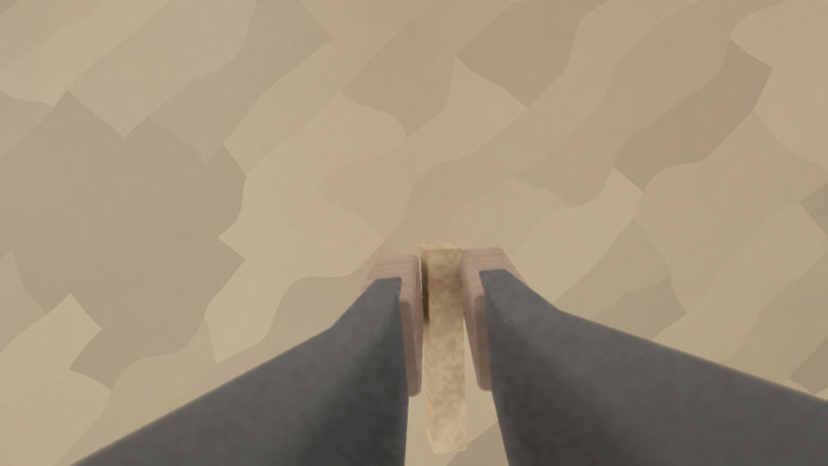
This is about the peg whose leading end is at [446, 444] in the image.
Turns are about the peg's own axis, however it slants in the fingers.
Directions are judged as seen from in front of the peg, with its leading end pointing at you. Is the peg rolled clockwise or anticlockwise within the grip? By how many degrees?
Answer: 12° clockwise
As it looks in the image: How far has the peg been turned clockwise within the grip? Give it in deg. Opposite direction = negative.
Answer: -12
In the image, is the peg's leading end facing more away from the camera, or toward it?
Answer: Away
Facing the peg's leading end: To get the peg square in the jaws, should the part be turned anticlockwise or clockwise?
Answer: Anticlockwise
